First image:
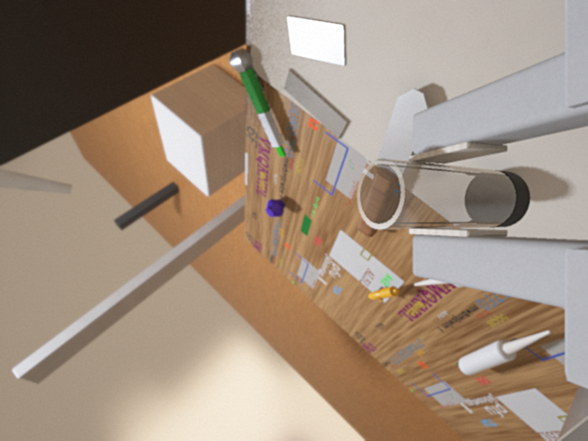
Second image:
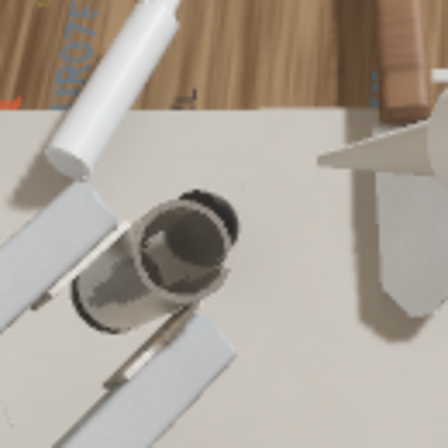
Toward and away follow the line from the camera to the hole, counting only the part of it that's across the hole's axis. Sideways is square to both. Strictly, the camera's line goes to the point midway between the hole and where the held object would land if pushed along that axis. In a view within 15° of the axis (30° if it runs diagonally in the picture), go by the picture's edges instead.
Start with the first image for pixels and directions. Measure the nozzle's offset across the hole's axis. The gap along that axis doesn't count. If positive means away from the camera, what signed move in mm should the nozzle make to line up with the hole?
+0.6 mm
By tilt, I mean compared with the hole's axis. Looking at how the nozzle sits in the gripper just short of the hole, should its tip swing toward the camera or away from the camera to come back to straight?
Its tip should swing 6° toward the camera.
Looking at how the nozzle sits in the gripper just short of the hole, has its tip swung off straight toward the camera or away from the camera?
Its tip has swung 6° away from the camera.
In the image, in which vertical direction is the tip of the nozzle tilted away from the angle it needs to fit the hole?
Down
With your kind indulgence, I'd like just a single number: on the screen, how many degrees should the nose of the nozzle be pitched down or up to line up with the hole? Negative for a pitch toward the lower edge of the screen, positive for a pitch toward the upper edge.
+8°
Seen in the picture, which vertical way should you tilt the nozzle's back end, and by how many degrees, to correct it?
Down, 8°
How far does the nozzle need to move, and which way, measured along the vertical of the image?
1.5 mm toward the top
